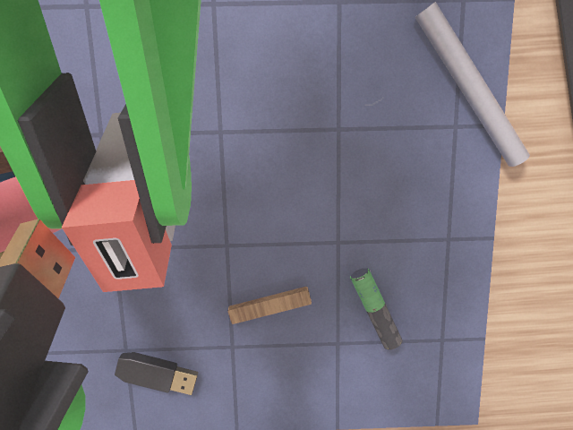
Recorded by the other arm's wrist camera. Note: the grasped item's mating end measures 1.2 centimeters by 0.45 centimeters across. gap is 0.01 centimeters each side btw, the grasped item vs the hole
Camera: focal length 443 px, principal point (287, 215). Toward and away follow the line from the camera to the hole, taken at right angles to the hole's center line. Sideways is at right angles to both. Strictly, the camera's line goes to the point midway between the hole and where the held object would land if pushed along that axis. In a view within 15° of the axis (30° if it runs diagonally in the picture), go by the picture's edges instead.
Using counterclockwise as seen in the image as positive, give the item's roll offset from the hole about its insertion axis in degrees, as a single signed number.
10.5
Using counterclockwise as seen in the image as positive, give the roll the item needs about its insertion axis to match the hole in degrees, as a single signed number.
-10.5
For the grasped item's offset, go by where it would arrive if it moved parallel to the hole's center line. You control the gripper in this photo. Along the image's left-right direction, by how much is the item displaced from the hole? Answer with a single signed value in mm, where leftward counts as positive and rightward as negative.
+13.5 mm
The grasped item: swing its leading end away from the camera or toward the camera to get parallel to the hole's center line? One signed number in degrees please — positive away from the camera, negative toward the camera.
-0.3
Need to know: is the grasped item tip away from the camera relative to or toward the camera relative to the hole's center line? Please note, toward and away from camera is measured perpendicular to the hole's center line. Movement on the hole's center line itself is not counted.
Toward
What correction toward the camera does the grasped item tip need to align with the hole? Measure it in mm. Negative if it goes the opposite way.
-0.6
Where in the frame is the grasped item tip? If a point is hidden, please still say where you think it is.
(49, 240)
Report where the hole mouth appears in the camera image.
(116, 259)
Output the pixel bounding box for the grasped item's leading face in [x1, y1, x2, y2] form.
[19, 217, 76, 261]
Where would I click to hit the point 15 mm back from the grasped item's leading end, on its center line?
(19, 302)
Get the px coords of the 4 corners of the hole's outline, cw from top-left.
(94, 241), (117, 239), (136, 275), (115, 277)
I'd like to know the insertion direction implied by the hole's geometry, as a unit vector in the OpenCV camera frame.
[-0.04, -0.70, 0.71]
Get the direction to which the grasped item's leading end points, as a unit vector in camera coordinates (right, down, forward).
[-0.03, -0.69, 0.72]
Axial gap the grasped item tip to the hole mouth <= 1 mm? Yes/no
Yes
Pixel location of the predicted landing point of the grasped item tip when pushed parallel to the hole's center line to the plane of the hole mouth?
(50, 238)
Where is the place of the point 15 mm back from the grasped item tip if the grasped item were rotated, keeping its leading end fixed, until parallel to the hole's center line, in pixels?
(20, 302)
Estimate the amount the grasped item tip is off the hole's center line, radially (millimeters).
13.5
